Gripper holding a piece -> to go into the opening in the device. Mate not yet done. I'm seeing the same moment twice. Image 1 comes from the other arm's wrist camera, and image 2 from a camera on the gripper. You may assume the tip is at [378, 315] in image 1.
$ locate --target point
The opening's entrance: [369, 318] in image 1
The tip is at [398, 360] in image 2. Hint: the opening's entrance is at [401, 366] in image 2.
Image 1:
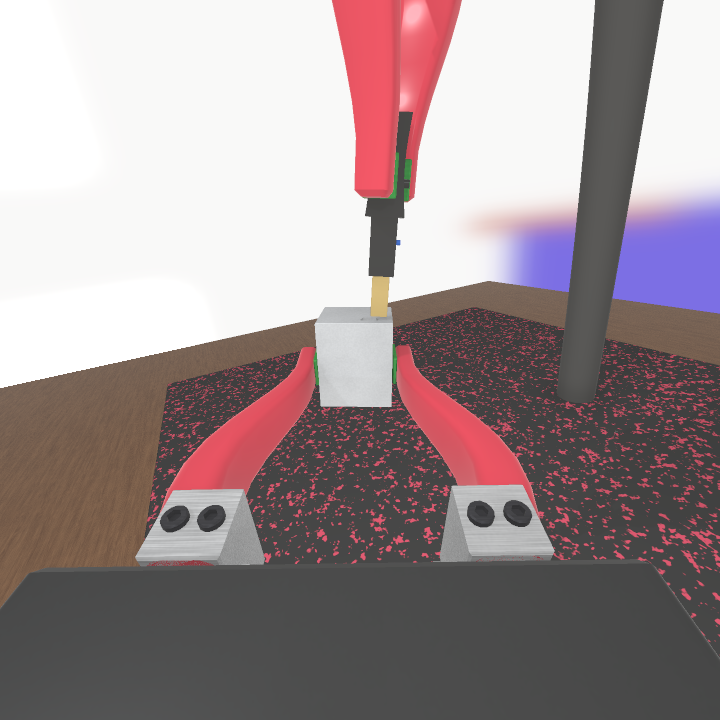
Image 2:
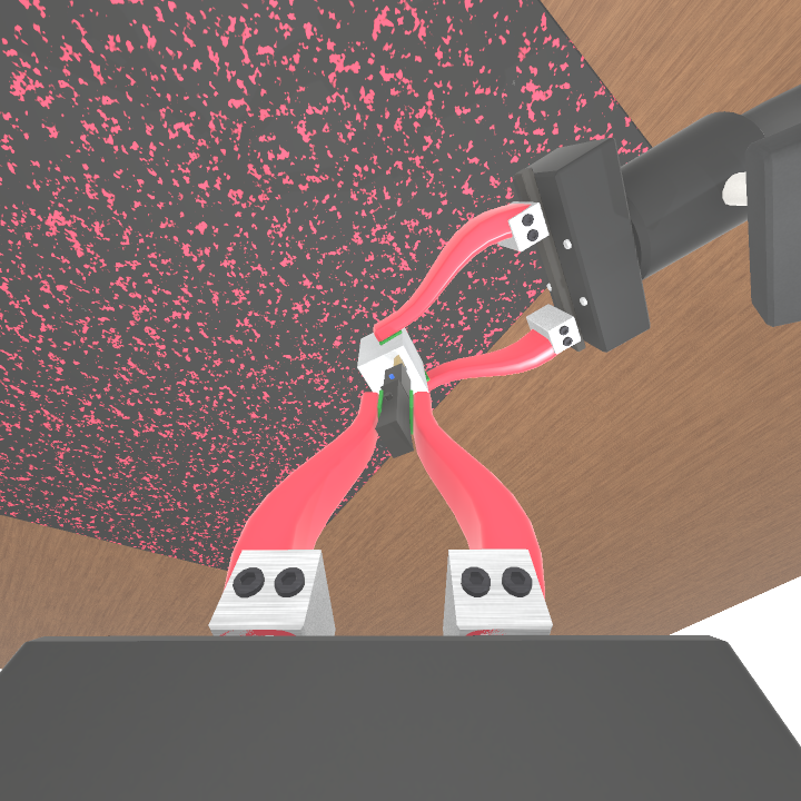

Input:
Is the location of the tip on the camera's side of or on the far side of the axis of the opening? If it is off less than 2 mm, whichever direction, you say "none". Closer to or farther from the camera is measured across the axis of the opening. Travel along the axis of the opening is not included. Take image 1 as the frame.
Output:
none

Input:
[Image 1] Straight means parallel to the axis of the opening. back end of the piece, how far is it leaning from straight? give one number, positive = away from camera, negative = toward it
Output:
+2°

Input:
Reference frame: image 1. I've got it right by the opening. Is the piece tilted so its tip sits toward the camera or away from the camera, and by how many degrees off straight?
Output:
Tip toward the camera, 2°

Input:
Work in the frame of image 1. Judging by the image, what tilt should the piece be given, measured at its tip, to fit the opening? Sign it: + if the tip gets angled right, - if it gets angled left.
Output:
3°

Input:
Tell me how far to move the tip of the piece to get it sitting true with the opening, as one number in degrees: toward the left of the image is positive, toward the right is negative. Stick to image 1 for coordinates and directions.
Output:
-3°
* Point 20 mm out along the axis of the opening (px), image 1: [369, 272]
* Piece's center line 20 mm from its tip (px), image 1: [381, 268]
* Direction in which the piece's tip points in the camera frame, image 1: [-0.05, 0.93, 0.37]
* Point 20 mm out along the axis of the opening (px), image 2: [402, 383]
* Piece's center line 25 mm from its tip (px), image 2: [397, 381]
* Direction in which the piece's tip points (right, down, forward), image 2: [0.00, -0.50, 0.86]
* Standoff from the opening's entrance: 1.6 mm
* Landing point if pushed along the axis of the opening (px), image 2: [398, 359]
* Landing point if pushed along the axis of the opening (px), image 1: [378, 319]
